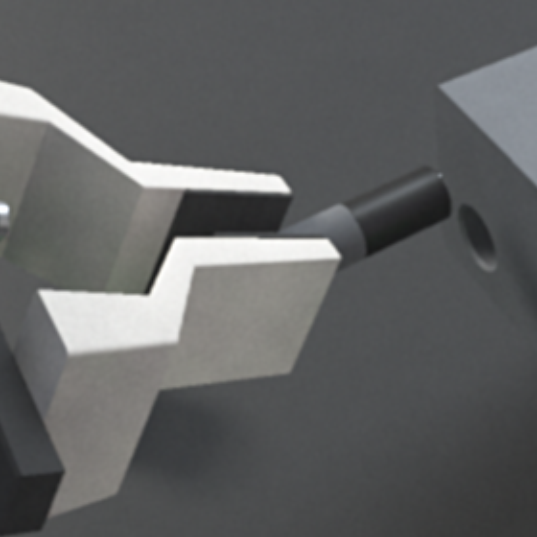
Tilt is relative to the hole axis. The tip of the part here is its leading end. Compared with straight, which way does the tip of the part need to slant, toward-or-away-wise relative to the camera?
Toward the camera
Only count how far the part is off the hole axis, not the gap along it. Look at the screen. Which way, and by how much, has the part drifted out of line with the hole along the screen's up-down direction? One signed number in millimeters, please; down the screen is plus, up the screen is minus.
-10.8 mm
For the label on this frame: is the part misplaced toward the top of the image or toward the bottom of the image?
Top
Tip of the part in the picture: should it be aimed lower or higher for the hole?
lower
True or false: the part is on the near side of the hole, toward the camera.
True
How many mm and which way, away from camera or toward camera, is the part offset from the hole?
8.8 mm toward the camera.
